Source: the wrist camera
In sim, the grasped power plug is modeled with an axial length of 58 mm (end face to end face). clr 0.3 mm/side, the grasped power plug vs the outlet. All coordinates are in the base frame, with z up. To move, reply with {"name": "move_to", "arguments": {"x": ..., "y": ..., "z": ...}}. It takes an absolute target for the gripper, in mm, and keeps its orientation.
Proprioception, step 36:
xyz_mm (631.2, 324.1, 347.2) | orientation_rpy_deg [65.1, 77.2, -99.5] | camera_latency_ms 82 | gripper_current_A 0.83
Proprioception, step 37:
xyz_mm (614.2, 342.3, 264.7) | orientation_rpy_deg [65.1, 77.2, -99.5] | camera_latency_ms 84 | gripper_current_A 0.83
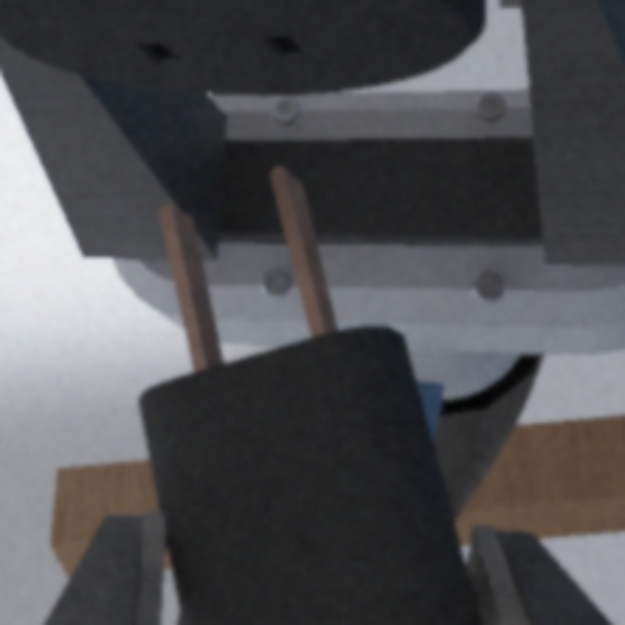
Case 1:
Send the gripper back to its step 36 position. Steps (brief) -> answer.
Now at (614.2, 342.3, 264.7)
Move by (17.0, -18.2, 82.5)
x: 614.2 + 17.0 = 631.2
y: 342.3 - 18.2 = 324.1
z: 264.7 + 82.5 = 347.2
=> {"name": "move_to", "arguments": {"x": 631.2, "y": 324.1, "z": 347.2}}
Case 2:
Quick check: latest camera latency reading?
84 ms
